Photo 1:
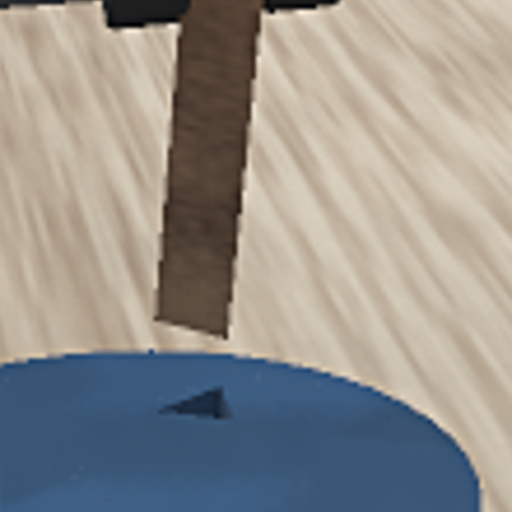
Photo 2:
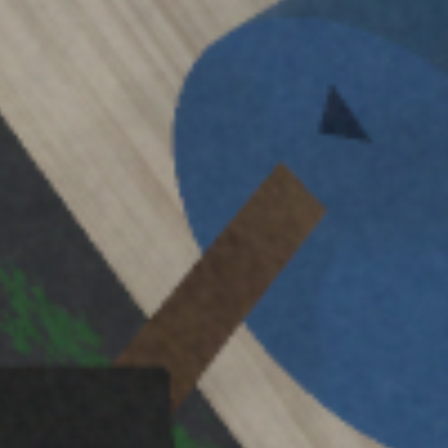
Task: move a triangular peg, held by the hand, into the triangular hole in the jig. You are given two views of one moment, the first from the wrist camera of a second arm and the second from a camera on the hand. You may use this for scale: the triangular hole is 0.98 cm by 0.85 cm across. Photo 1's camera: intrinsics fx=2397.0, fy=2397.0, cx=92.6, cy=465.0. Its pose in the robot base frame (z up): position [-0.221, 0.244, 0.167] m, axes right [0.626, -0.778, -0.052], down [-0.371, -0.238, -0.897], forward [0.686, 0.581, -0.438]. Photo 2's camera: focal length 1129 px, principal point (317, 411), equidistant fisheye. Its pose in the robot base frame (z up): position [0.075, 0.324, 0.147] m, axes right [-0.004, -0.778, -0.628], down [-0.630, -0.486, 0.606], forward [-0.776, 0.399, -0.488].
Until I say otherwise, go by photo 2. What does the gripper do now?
Swing the triangular peg's rear end 10° up in the image and 4° farther from the camera, pivoting on its tip. Shift the triangular peg 4.0 mm up in the image and 1.2 mm closer to the camera. Then guide it straight in.
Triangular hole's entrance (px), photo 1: (204, 405)
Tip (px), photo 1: (198, 319)
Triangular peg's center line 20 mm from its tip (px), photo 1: (213, 163)
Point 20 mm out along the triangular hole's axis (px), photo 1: (198, 247)
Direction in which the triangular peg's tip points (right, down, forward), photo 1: [-0.06, 0.82, 0.57]
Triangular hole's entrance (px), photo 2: (340, 119)
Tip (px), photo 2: (293, 192)
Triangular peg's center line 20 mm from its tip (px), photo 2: (211, 293)
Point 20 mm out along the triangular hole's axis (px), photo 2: (241, 193)
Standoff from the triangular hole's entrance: 12.8 mm
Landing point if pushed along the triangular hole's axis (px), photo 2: (353, 146)
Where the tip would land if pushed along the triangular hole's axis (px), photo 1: (202, 420)

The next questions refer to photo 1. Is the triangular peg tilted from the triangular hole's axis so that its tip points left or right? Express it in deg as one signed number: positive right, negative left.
-6
